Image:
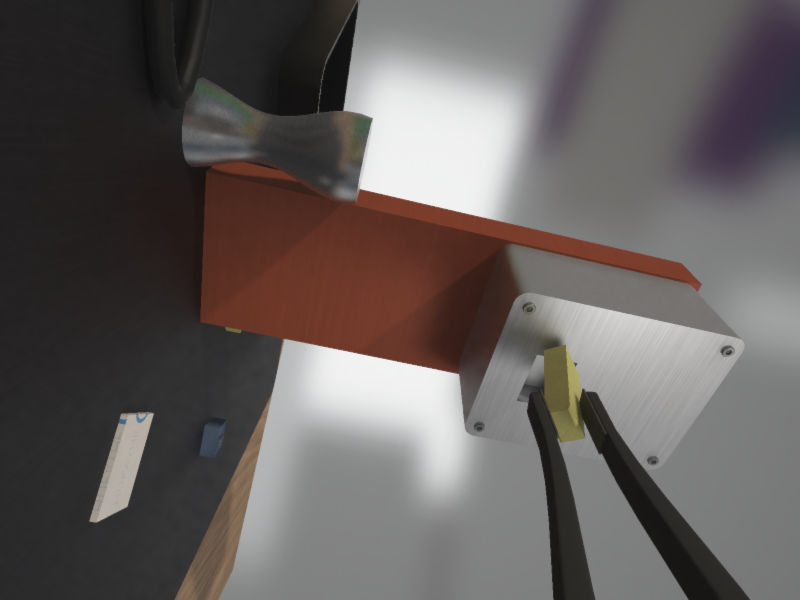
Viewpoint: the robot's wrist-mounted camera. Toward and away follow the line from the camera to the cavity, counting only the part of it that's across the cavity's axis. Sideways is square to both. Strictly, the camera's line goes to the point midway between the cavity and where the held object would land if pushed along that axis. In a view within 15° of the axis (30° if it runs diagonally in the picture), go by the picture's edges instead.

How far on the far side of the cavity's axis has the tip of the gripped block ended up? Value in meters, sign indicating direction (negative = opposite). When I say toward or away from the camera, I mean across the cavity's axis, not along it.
-0.0085

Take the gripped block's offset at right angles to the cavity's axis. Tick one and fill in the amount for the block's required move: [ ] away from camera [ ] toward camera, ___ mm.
Away from camera, 8.5 mm
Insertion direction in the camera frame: [0.03, -0.51, 0.86]
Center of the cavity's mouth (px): [546, 382]
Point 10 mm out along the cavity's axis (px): [552, 400]
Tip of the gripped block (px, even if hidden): [561, 361]

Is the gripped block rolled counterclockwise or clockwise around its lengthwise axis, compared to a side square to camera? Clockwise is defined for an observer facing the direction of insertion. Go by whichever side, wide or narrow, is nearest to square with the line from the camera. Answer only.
Counterclockwise

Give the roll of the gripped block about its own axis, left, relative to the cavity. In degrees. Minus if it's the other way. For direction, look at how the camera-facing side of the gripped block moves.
41

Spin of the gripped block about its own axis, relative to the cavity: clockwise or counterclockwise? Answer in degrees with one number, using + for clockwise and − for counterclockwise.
-41
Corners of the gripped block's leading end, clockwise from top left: [546, 349], [564, 345], [576, 373], [559, 376]

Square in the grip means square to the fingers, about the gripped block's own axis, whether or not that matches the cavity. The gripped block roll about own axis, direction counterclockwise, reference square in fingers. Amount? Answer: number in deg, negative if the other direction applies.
28
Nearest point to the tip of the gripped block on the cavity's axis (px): [547, 385]
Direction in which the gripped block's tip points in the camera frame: [0.22, -0.54, 0.82]
